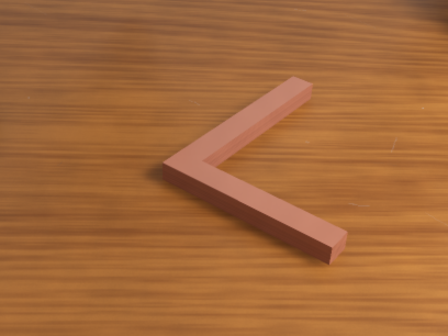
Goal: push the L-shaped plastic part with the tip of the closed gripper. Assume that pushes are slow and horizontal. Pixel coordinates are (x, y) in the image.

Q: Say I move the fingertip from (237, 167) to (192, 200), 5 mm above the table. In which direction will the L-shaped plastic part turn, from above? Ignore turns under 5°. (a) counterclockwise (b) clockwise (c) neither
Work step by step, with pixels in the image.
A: In the image, it goes mostly left.
The center of mass is at (250, 158).
The push's line passes through the center of mass.
Pushing left, through the center of mass, slides it with almost no turn.
Answer: c
